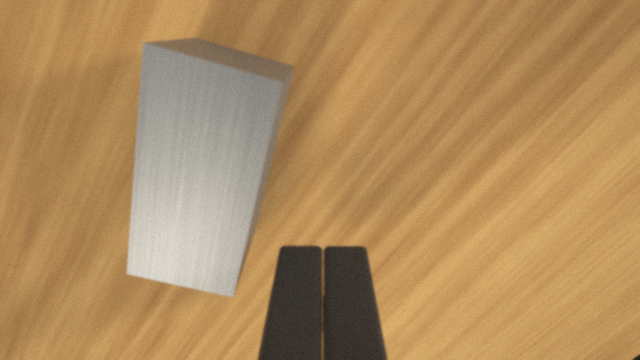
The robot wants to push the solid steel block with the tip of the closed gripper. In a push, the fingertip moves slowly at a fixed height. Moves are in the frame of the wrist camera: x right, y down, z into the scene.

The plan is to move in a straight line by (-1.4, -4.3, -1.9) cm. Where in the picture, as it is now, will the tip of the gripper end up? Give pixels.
(255, 96)

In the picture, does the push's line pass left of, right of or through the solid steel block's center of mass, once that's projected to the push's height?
Right of it

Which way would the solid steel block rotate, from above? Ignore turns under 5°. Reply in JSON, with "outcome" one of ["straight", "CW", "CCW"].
{"outcome": "CCW"}

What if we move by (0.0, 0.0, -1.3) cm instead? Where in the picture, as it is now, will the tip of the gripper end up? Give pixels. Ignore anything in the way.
(323, 292)

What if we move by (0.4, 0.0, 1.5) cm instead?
(334, 262)

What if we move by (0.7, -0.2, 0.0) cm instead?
(350, 270)

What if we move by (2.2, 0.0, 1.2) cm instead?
(397, 264)
